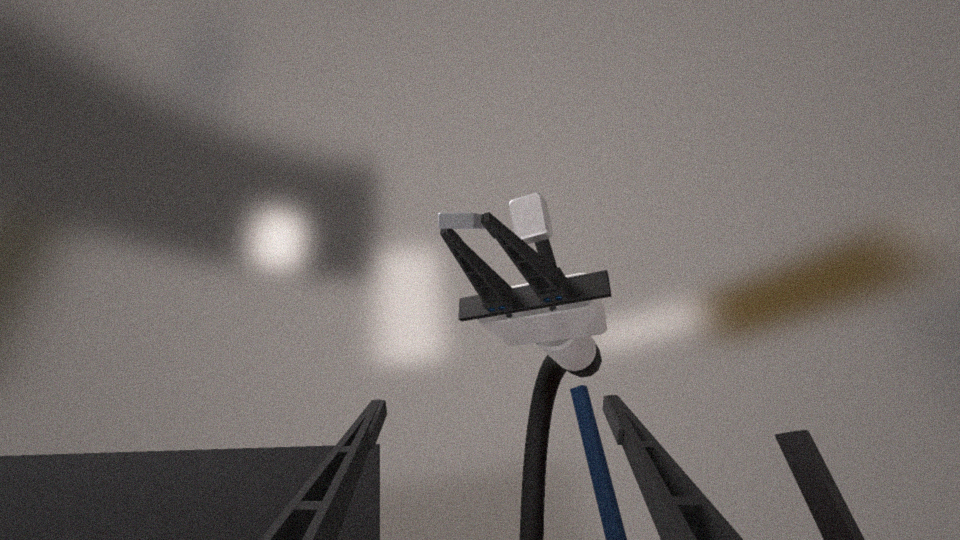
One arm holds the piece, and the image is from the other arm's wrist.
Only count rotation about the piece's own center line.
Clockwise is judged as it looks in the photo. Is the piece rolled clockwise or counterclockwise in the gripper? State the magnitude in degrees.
14.5° clockwise
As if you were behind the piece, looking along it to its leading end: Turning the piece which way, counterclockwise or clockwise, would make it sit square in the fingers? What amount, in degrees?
14.5° clockwise
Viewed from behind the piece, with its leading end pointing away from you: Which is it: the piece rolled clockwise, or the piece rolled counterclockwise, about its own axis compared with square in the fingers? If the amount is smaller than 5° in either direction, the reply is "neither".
Counterclockwise
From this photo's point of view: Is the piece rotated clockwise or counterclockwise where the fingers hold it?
Clockwise
